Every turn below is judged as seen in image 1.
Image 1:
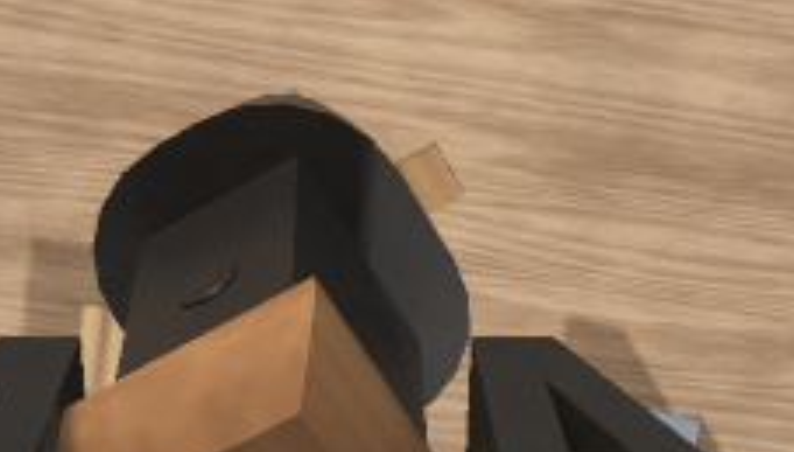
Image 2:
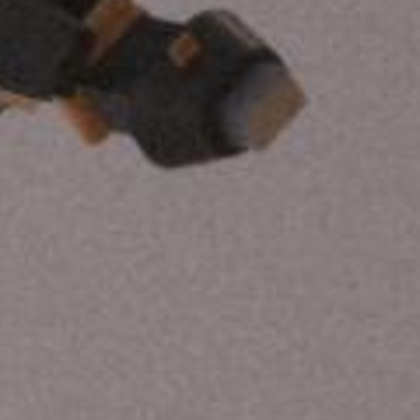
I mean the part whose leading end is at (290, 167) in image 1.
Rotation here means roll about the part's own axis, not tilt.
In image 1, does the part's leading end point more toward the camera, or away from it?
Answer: away
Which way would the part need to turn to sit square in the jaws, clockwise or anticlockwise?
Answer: clockwise
